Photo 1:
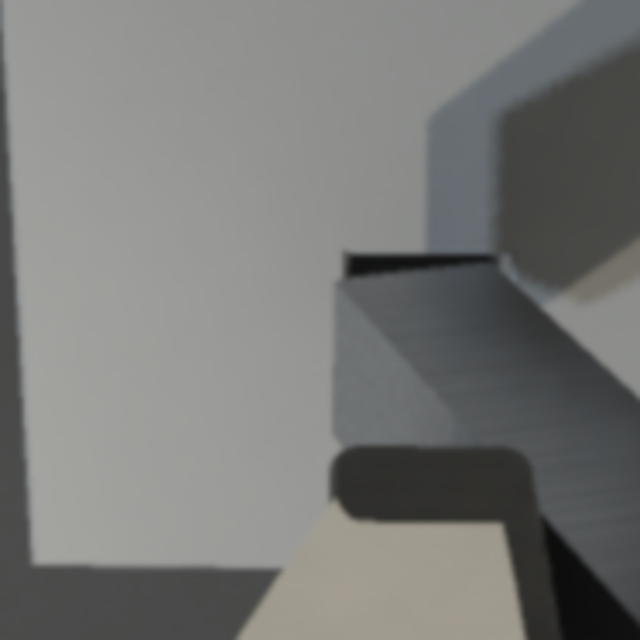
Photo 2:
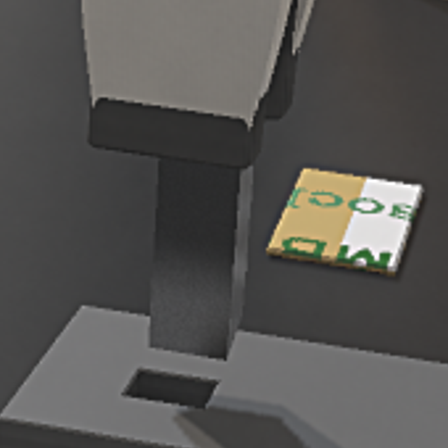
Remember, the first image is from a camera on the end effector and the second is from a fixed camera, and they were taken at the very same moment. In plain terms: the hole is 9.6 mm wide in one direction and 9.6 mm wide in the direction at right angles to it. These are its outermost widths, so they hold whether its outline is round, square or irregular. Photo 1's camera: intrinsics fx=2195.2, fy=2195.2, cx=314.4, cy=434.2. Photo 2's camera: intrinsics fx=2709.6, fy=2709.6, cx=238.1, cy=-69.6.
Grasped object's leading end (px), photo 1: (411, 348)
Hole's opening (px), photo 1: (427, 330)
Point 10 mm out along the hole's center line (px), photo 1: (433, 402)
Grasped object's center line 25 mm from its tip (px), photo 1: (596, 551)
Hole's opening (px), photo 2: (171, 388)
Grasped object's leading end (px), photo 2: (195, 330)
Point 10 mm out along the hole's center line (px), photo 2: (180, 307)
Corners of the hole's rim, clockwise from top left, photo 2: (140, 368), (218, 381), (203, 408), (123, 395)
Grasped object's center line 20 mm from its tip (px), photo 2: (205, 190)
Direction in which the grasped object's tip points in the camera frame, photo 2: [-0.06, 0.87, 0.49]
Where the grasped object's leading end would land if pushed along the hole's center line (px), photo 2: (189, 387)
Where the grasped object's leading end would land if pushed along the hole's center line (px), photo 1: (408, 300)

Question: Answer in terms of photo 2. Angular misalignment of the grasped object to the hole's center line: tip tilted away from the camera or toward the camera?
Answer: Away

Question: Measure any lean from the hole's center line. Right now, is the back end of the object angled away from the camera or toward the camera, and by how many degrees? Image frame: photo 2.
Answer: Toward the camera, 18 degrees

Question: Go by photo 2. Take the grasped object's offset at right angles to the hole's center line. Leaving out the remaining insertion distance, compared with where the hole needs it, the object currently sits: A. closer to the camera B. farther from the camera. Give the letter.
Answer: B

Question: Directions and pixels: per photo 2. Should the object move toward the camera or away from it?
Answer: toward

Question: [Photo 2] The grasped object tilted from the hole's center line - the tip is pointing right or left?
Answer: Right

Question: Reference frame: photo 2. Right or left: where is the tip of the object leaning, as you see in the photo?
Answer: right

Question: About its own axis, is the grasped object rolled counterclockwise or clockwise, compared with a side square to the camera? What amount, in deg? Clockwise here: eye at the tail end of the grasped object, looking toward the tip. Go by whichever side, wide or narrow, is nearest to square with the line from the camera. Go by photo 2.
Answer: Clockwise, 10°

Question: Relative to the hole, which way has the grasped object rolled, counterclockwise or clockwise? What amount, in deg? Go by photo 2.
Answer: 0°

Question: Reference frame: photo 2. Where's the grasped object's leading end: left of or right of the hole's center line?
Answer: Right

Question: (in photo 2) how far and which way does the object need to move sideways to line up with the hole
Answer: 2.1 mm left
